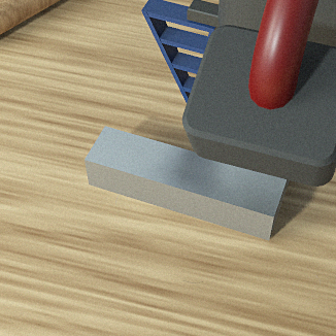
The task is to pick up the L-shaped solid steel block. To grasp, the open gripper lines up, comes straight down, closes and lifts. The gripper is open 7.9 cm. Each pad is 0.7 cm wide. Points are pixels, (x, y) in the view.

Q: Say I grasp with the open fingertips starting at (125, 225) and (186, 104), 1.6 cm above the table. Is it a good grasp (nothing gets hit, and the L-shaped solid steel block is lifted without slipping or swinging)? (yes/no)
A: yes
